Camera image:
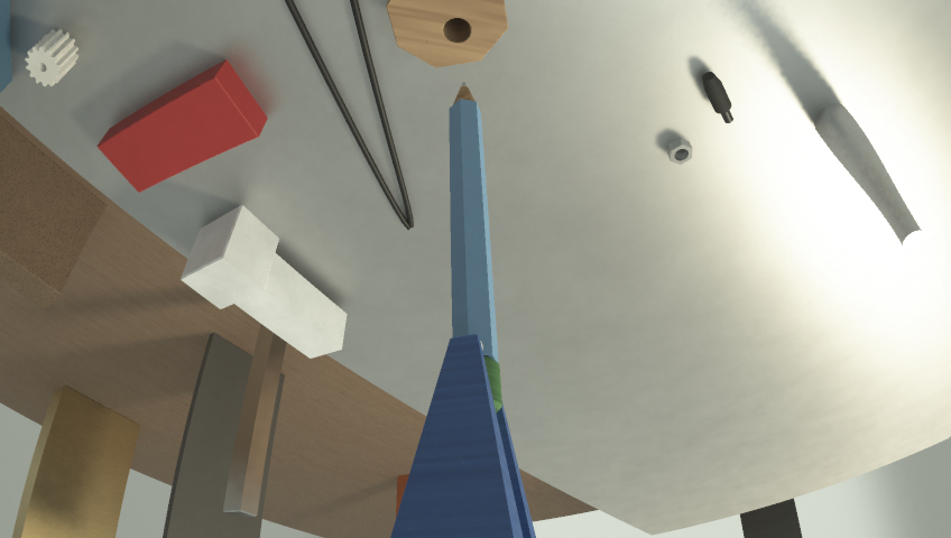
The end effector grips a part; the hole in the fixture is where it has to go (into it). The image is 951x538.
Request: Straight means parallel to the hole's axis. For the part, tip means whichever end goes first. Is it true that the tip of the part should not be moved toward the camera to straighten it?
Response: Yes
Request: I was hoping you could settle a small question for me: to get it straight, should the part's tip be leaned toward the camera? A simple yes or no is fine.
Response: No
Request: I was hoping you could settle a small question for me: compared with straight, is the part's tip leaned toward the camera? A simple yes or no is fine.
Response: Yes
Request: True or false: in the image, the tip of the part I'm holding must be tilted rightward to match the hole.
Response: True
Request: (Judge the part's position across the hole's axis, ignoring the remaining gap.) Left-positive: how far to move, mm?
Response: 2.8 mm
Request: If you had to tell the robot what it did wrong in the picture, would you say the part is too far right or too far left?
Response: I'd say it's too far right.
